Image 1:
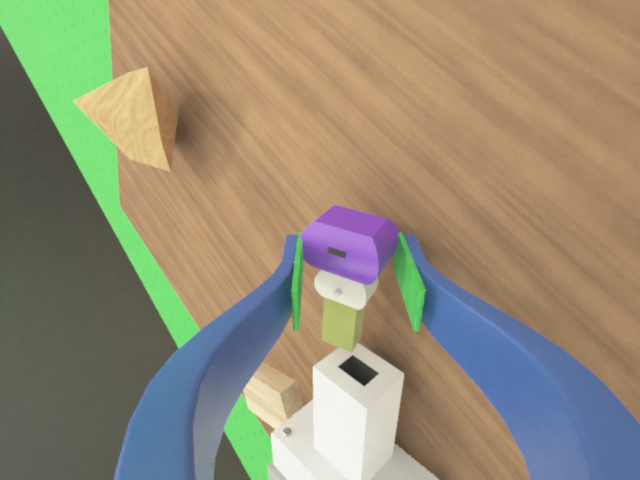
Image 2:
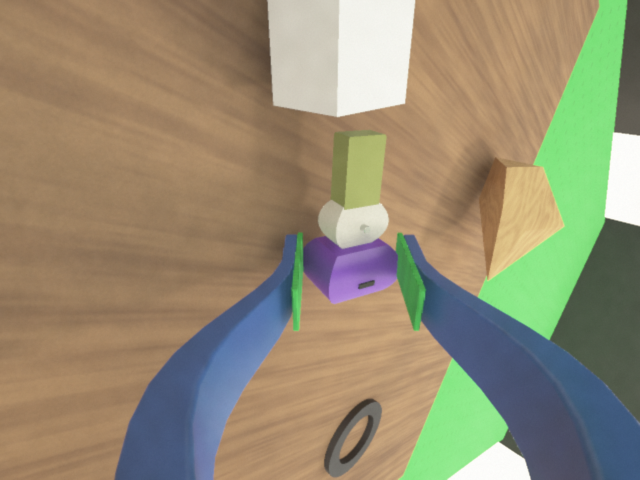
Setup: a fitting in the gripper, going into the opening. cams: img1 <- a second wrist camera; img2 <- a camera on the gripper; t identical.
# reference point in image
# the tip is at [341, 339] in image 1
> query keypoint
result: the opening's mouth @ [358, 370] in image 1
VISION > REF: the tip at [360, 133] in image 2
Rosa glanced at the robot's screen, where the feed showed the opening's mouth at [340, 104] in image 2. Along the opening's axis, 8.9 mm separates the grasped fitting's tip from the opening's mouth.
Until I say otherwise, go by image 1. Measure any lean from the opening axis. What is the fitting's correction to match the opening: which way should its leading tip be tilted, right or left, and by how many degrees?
Right, 2.3 degrees

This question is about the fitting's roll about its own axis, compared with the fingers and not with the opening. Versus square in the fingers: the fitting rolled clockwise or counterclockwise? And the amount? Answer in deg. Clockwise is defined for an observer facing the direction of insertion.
Clockwise, 28.5 degrees

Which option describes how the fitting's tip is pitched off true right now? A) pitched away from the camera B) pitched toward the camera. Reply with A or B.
A

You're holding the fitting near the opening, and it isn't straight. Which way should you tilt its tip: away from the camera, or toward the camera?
toward

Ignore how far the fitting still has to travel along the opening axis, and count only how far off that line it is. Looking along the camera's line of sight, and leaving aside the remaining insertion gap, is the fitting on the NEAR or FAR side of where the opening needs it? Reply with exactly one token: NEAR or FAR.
FAR

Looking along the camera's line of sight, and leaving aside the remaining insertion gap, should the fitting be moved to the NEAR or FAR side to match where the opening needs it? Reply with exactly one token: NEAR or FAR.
NEAR

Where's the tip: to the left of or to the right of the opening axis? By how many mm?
Left, 7.0 mm

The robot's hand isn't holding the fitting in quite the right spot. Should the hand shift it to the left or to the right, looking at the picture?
It should shift it to the right.

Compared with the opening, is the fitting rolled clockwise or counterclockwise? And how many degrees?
Counterclockwise, 17.0 degrees

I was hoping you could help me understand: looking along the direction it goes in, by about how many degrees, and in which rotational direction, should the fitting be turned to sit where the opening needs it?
17.0° clockwise

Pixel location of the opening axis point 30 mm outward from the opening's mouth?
[362, 306]

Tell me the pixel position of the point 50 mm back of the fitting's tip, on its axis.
[351, 225]

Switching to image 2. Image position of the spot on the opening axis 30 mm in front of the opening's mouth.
[337, 210]

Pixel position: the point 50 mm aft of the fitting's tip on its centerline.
[348, 281]

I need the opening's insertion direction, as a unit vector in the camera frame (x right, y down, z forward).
[0.00, -0.88, -0.47]

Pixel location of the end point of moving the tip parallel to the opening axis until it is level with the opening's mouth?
[361, 100]

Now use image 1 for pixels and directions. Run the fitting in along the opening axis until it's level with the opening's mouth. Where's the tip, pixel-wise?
[340, 356]

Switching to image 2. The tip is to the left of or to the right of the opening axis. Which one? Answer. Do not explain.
Right

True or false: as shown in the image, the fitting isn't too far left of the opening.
True
